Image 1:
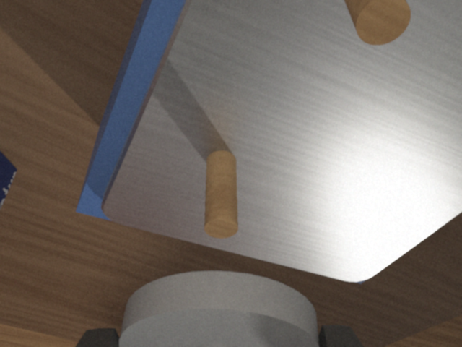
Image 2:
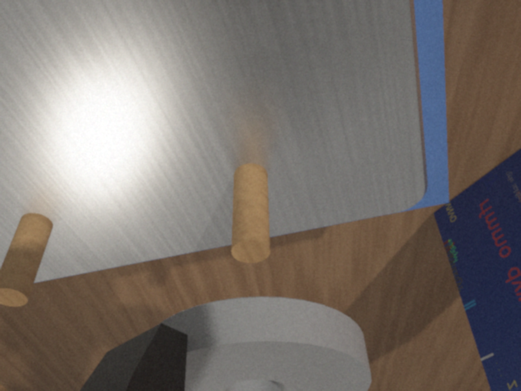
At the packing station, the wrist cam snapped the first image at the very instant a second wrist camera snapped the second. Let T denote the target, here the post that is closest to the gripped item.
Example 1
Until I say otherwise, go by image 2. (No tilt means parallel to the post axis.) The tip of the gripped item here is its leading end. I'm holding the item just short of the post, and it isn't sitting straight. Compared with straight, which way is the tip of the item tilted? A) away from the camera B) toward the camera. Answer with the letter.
B

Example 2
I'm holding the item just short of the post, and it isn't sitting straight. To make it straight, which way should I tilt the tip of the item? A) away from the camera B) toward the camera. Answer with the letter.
A

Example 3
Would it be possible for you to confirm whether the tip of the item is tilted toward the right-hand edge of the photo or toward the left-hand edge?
It is tilted toward the left-hand edge.

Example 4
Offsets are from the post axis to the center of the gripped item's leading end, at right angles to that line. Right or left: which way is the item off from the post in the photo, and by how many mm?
Right, 0.6 mm

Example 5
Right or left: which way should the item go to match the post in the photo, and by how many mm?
Left, 0.6 mm
